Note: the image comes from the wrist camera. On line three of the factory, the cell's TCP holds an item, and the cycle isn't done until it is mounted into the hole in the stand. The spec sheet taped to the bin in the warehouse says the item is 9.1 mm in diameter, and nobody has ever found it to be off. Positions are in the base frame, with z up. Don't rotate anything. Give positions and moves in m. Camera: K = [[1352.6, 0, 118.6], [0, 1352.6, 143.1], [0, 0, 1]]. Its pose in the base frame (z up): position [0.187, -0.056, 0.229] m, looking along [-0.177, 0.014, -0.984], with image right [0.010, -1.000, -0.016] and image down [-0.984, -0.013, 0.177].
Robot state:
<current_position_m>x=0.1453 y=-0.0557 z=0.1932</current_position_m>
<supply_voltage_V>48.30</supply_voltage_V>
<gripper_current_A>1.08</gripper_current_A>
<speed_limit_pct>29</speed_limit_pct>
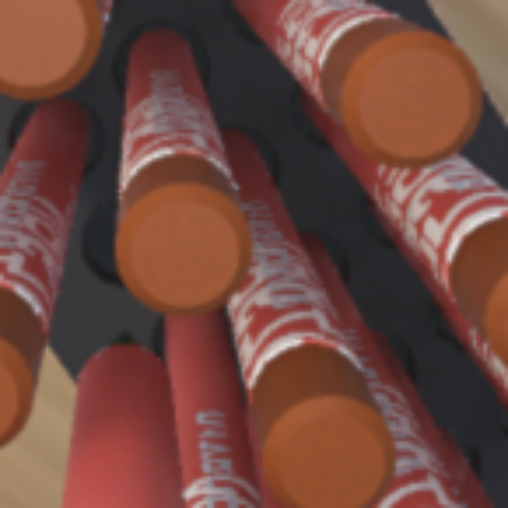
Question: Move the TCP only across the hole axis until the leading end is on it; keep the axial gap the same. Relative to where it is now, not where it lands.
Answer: x=-0.0001 y=0.0001 z=0.0000
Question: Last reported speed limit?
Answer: 29%
